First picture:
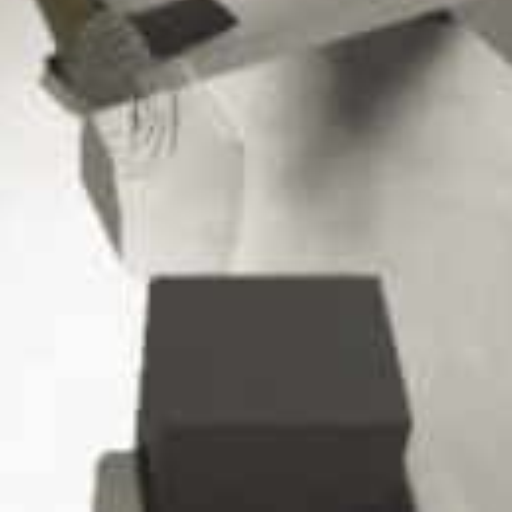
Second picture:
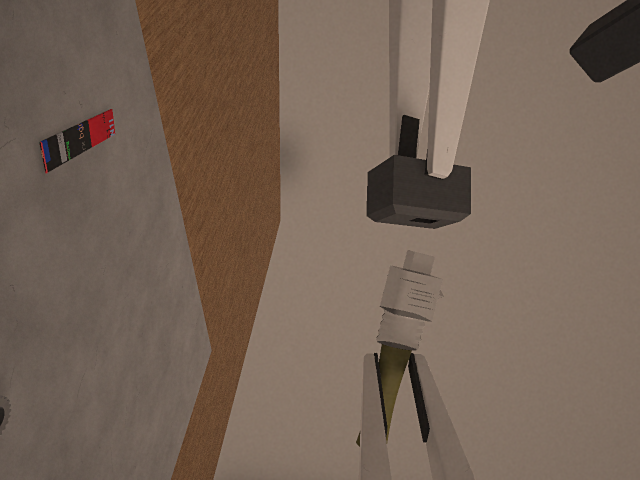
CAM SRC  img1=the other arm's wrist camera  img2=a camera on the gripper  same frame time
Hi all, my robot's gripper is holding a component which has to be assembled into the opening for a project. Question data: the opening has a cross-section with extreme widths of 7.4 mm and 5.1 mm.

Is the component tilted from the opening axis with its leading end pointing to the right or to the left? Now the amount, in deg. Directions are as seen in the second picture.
Right, 13°
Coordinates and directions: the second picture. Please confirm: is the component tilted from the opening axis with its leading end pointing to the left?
No
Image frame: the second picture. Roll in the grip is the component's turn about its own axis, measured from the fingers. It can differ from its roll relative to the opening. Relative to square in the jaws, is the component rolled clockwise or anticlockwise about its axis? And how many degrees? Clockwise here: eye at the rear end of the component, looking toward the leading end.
Clockwise, 17°
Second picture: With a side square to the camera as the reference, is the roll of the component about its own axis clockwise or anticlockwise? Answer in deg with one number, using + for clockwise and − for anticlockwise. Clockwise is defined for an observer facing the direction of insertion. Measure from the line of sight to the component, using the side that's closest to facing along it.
29
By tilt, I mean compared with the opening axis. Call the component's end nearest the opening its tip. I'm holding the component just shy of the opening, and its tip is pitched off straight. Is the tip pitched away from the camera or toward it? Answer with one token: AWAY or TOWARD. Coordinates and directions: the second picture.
TOWARD
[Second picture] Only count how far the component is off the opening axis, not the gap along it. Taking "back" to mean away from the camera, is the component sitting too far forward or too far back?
too far back
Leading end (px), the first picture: (205, 253)
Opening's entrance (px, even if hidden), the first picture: (275, 350)
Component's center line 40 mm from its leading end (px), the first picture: (72, 9)
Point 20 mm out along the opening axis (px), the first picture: (246, 176)
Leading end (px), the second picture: (421, 253)
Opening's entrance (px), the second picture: (424, 220)
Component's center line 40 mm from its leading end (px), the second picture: (387, 381)
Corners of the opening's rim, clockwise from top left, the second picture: (408, 220), (417, 217), (439, 220), (430, 223)
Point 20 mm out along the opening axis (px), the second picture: (423, 289)
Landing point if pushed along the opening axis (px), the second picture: (421, 224)
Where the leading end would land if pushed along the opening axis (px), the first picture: (216, 334)
